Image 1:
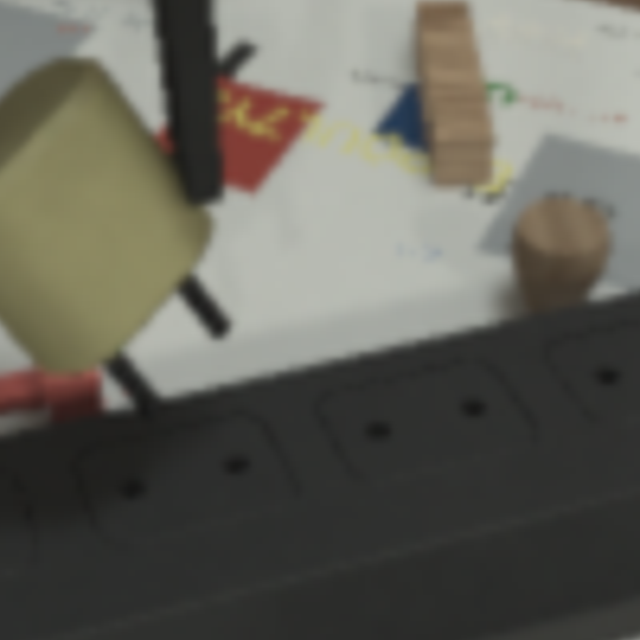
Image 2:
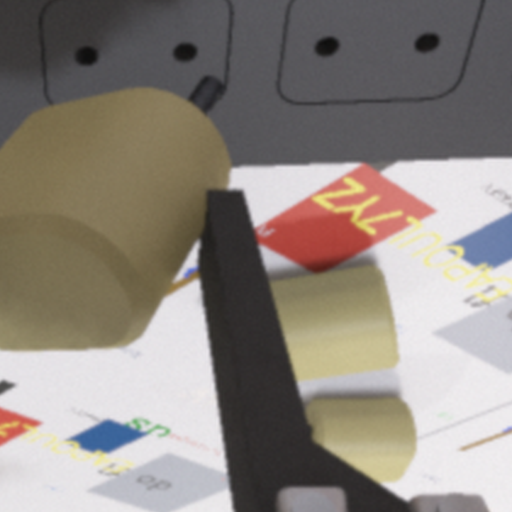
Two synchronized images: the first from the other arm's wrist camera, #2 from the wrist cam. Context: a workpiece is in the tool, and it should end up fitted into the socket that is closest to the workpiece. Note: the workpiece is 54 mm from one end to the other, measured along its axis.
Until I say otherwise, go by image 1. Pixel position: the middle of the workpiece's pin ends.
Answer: (190, 371)
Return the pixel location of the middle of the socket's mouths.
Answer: (184, 476)
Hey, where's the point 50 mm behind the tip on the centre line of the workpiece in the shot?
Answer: (16, 153)
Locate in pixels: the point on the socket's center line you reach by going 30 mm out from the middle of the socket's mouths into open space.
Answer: (167, 337)
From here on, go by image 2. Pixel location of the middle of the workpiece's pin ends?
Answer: (166, 94)
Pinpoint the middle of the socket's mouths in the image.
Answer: (135, 54)
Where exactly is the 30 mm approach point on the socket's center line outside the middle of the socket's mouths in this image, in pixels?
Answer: (145, 162)
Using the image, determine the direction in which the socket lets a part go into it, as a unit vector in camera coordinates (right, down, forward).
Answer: [0.00, -0.68, 0.73]
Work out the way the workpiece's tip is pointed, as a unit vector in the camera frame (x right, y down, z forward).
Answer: [0.46, -0.55, 0.70]
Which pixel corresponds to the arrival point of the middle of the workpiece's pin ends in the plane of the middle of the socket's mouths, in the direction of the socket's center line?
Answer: (158, 32)
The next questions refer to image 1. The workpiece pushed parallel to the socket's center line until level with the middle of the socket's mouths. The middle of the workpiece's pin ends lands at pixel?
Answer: (199, 454)
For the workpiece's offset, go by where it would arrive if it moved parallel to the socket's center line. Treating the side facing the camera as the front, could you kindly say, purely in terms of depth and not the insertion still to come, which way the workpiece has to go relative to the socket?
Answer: Toward the front
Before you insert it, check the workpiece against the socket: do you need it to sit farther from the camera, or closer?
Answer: Closer
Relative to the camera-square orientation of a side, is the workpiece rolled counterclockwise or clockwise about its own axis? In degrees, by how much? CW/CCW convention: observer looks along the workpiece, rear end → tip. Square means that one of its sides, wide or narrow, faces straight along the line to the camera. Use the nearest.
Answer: counterclockwise, 22 degrees
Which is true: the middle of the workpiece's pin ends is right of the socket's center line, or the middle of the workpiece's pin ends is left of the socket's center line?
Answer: right
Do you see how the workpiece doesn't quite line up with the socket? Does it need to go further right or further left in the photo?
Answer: It needs to go further left.
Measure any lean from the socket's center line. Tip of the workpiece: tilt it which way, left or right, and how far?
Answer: 27° to the left
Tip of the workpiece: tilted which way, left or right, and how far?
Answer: 27° to the right
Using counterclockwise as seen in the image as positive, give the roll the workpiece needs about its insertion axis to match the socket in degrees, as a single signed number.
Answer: -28
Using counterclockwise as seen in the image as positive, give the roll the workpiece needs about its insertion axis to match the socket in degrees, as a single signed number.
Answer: -28
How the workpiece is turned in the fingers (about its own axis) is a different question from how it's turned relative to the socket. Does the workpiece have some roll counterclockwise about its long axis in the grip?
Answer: yes
